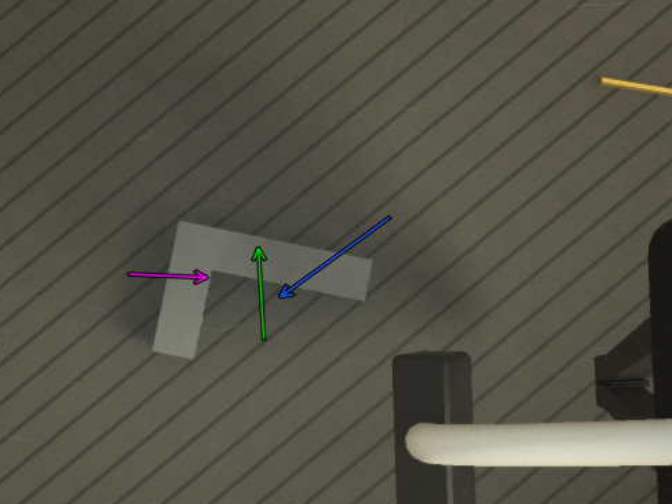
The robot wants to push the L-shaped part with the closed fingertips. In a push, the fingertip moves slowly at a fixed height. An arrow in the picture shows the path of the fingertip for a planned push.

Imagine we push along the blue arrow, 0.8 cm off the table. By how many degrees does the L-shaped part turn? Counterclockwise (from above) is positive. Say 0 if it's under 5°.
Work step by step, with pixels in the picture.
The push goes from (389, 217) to (280, 296).
In the picture, it goes mostly left.
The center of mass is at (243, 277).
The push's line passes below the center of mass.
Pushing left, below the center of mass, turns it clockwise.
Answer: -41
